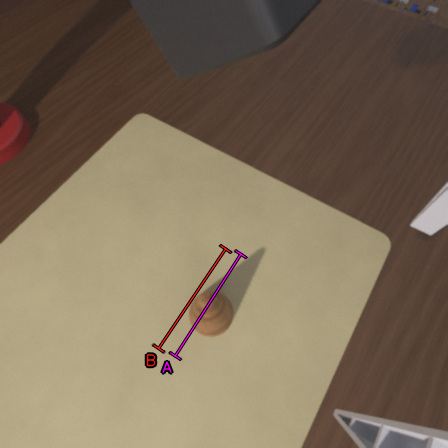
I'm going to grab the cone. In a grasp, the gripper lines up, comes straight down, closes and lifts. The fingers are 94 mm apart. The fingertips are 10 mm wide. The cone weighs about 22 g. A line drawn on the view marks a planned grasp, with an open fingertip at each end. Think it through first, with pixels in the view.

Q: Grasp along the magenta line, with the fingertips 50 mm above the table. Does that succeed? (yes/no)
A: Open fingertips: (175, 356) and (240, 254)
Way in: clear.
The fingers overlap it by 19 mm from their tips.
Width at the pads: 14 mm
Once gripped, the pads press on it about 15° from head-on.
Weight: about 22 g
Center of mass: (210, 308), 2 mm horizontally from the middle of where it's gripped
The pads can hold that.
Answer: yes
